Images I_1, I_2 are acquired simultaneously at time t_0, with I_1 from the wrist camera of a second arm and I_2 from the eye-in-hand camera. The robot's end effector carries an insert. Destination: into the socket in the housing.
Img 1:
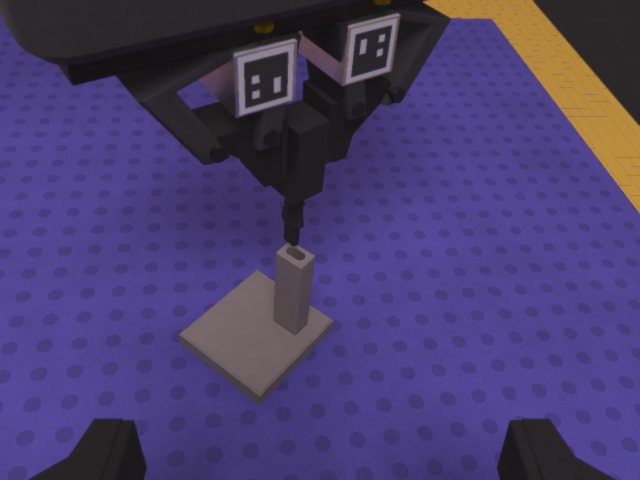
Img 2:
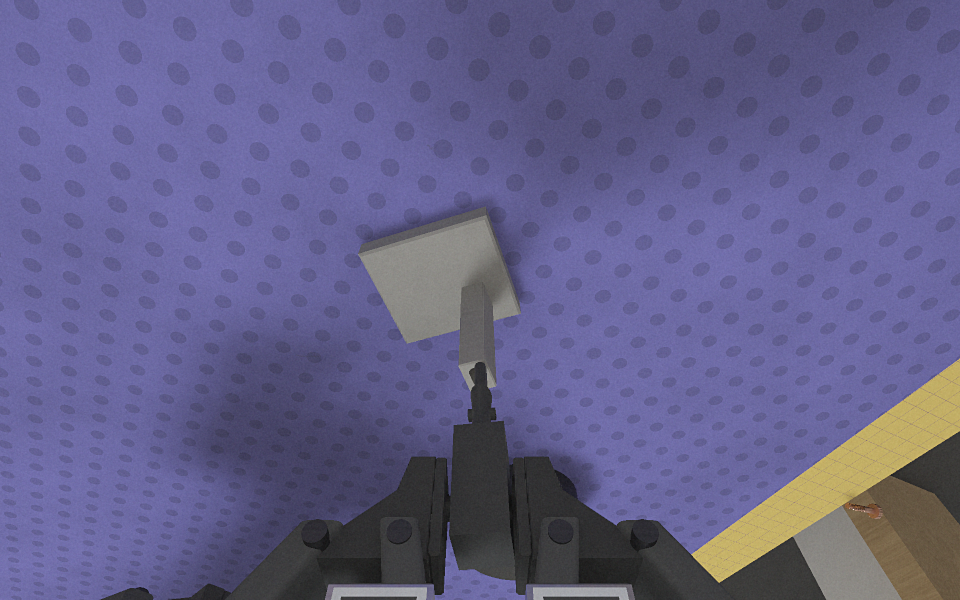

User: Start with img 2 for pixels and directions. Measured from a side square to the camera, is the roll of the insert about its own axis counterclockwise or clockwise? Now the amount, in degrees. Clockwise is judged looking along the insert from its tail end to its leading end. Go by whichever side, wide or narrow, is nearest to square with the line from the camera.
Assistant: 6 degrees counterclockwise

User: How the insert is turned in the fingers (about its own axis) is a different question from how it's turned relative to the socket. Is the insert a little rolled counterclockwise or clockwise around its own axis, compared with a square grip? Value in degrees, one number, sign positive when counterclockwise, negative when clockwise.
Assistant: 7

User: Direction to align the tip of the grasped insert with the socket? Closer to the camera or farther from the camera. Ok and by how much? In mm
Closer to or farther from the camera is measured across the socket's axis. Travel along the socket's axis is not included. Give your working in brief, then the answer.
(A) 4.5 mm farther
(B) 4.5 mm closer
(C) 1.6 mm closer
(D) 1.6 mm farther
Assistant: Img 2: leading end at [480, 370], socket at [477, 376]
Img 1: leading end at [291, 240], socket at [295, 253]
Let g be the gap along the axis, d the offset away from img 2's camera, and s the offset to the right in img 2
s ≈ 0.9 mm
In img 2 it looks -1.8 mm out along the axis: 0.7 g + 0.72 d = -1.8
In img 1 it looks 4.4 mm out along the axis: 0.69 g - 0.59 d + 0.43 s = 4.4
Solving: g = 2.0 mm, d = -4.5 mm
=> A

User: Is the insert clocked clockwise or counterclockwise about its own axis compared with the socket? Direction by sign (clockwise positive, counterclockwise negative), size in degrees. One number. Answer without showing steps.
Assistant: 11

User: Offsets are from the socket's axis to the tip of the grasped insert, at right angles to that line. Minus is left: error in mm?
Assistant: 0.9 mm

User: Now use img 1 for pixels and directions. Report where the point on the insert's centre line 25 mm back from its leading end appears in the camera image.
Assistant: [295, 185]

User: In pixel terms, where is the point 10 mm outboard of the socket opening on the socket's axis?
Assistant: [297, 232]

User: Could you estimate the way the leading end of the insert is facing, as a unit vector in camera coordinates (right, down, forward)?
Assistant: [-0.09, 0.70, 0.71]

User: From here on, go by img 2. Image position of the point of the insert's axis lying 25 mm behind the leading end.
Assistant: [481, 444]

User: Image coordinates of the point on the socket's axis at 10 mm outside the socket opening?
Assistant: [478, 403]

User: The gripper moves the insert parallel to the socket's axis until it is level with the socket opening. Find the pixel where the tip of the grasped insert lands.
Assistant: [480, 364]

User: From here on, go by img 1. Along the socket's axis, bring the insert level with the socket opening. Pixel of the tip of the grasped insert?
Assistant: [290, 244]

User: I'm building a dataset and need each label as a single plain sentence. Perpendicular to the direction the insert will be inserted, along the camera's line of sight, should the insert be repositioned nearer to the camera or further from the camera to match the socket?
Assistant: It should be repositioned nearer to the camera.

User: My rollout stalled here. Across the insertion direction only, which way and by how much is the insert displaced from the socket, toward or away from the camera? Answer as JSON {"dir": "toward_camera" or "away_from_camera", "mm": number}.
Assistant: {"dir": "away_from_camera", "mm": 4.2}
